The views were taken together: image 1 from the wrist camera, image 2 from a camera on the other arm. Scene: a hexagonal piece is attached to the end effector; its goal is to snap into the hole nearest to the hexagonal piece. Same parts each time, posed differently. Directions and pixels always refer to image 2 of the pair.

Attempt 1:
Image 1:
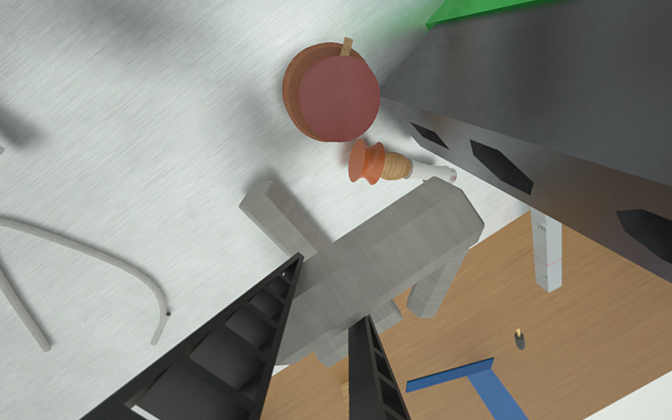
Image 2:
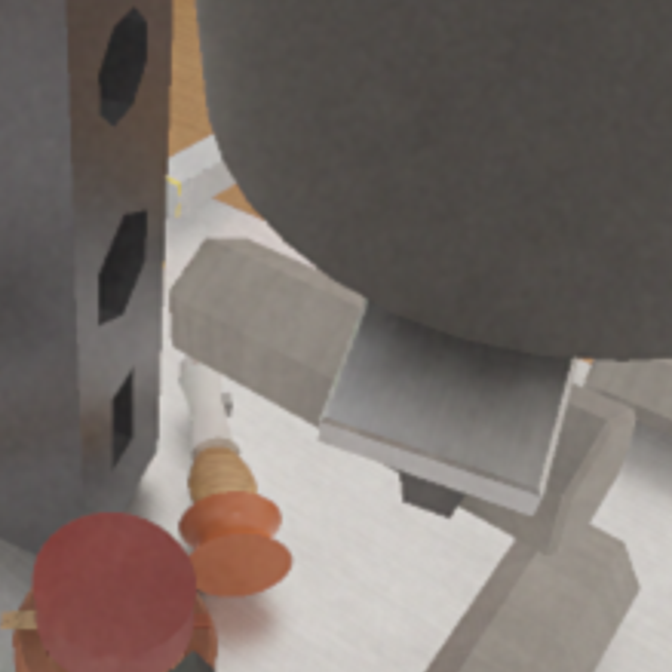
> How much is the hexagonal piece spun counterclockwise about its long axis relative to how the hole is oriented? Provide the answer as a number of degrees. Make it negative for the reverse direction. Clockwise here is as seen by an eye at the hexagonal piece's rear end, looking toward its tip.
1
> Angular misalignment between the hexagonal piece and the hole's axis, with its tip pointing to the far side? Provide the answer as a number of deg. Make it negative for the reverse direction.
16
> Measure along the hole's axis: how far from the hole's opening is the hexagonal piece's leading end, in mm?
21.7 mm

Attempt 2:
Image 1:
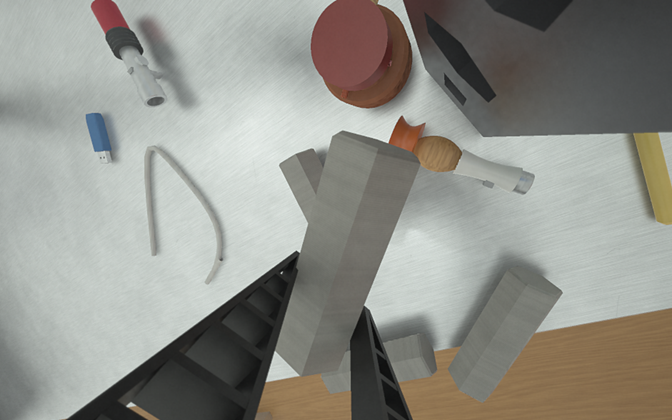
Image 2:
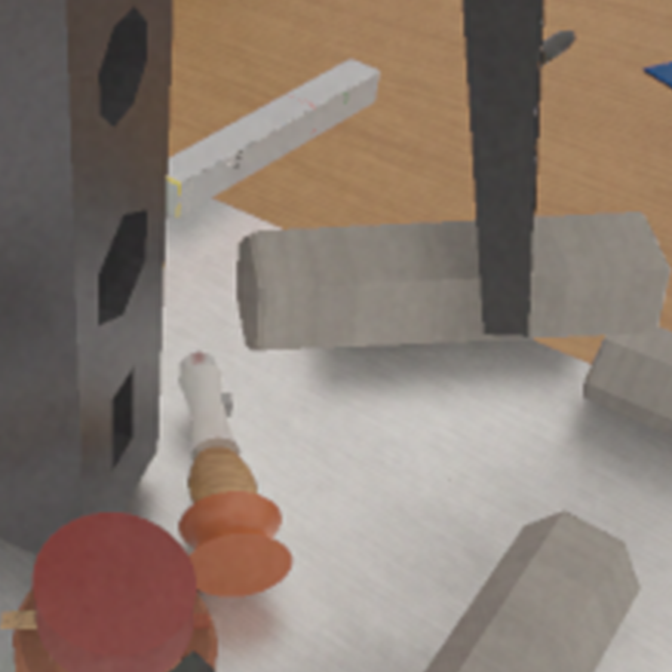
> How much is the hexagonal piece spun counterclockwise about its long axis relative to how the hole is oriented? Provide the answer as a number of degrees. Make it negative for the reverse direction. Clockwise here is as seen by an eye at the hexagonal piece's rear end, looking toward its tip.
-15
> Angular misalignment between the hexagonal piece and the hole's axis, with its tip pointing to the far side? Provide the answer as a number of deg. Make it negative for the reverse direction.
-23
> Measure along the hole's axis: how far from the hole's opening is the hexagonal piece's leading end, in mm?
30.3 mm

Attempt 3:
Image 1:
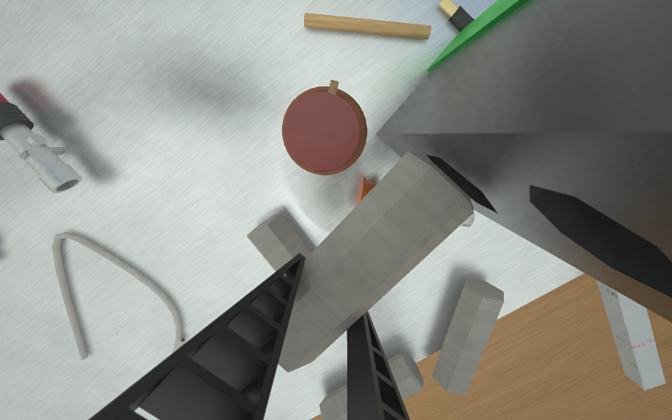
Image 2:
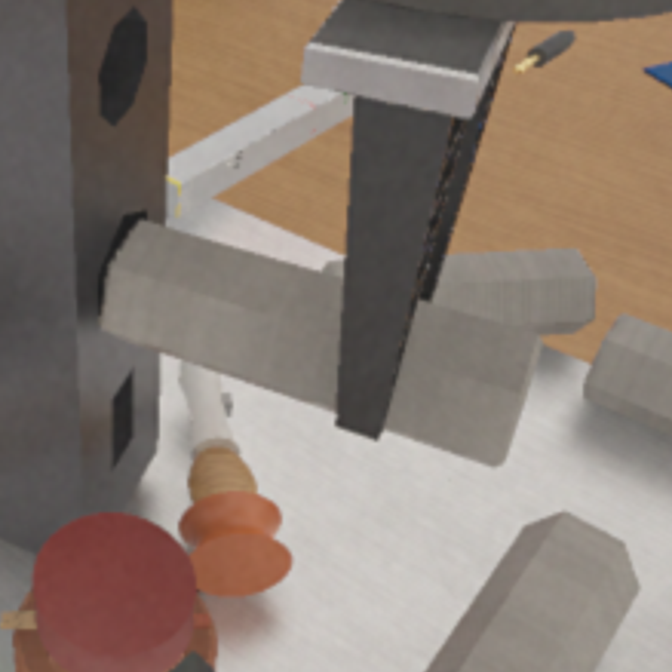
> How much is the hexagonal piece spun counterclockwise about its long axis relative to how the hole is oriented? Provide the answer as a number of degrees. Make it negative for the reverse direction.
-20
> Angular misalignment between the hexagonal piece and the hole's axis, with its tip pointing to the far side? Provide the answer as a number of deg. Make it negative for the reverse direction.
1
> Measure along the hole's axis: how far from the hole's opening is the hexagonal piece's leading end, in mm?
3.2 mm

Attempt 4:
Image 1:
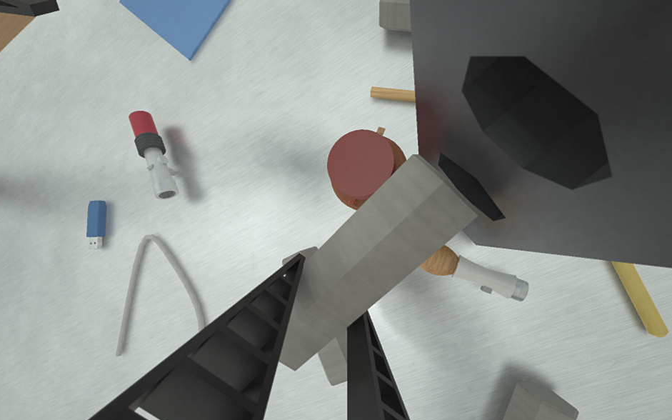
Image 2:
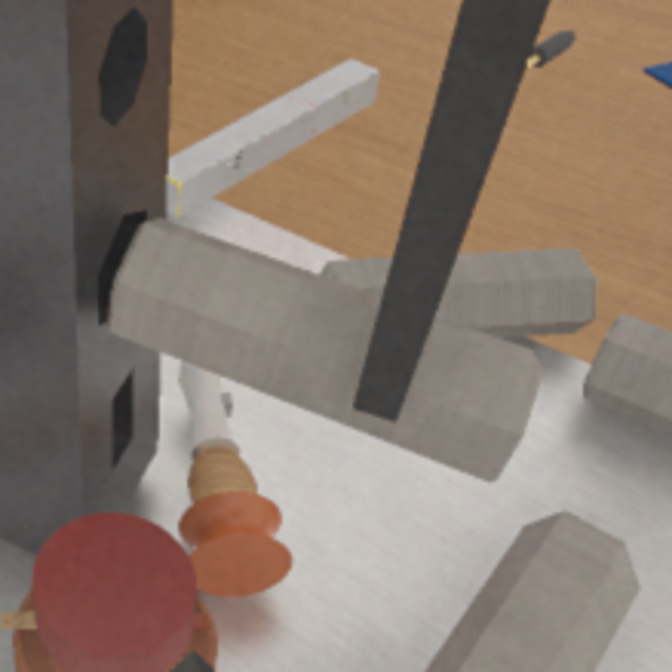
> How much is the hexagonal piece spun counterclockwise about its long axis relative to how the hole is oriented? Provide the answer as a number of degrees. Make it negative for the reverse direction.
-2
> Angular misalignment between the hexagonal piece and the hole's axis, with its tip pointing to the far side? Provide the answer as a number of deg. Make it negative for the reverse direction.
-7
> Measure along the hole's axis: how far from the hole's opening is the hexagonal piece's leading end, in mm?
4.3 mm
